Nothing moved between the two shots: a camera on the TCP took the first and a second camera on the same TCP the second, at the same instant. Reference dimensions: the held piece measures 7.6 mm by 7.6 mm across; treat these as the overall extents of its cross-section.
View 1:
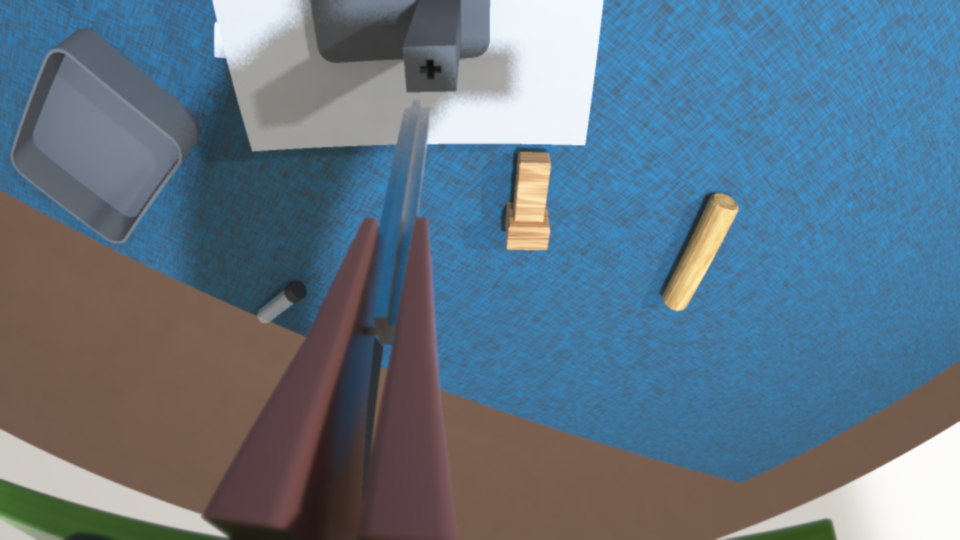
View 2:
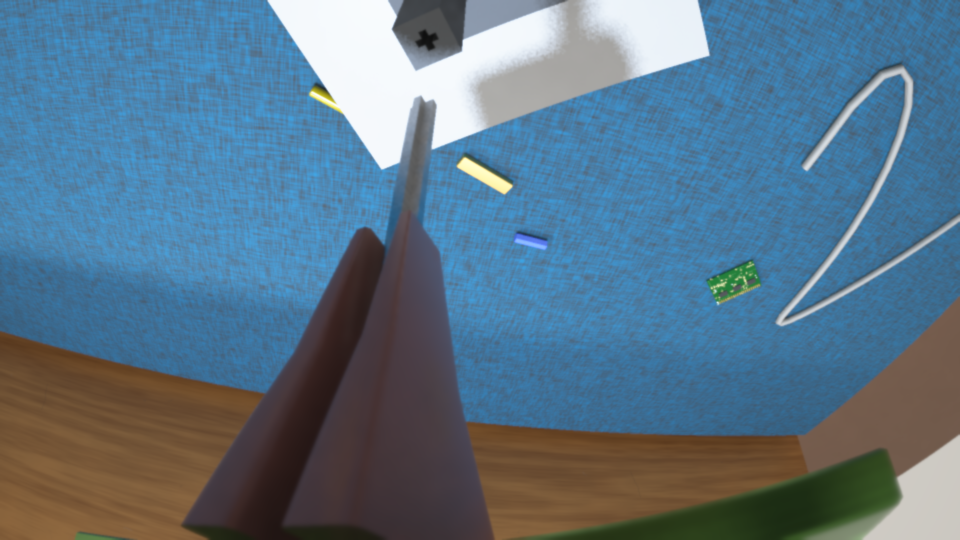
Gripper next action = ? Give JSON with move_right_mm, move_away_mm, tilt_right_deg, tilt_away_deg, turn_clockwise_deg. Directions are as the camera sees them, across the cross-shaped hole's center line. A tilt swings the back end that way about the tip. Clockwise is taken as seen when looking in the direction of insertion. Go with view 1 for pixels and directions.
{"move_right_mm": 1.3, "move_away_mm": 5.1, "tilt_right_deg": 0, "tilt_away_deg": 2, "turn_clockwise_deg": 0}
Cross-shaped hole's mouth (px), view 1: (430, 69)
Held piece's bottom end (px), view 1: (417, 111)
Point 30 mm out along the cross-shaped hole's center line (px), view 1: (422, 108)
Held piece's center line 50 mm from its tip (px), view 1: (399, 218)
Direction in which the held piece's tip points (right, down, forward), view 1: [-0.02, -0.70, 0.71]
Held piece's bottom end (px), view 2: (423, 106)
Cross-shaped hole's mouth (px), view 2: (426, 40)
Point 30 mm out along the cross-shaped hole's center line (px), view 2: (418, 75)
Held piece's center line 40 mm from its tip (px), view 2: (409, 195)
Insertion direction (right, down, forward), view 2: [0.00, -0.72, 0.69]
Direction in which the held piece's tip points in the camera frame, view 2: [0.00, -0.75, 0.66]
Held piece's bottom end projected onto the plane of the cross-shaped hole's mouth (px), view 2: (433, 52)
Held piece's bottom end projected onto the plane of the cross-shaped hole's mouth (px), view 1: (429, 56)
